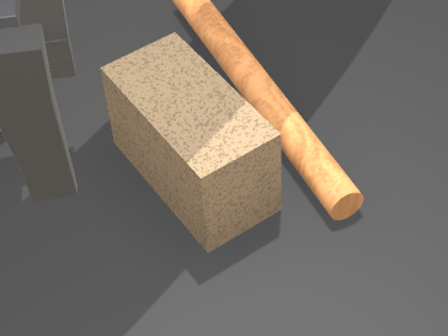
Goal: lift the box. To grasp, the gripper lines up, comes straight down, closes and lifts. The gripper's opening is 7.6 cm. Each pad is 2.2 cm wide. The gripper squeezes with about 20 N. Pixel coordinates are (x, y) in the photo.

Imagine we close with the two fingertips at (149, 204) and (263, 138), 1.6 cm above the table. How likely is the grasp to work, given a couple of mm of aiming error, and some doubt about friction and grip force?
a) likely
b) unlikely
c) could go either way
a
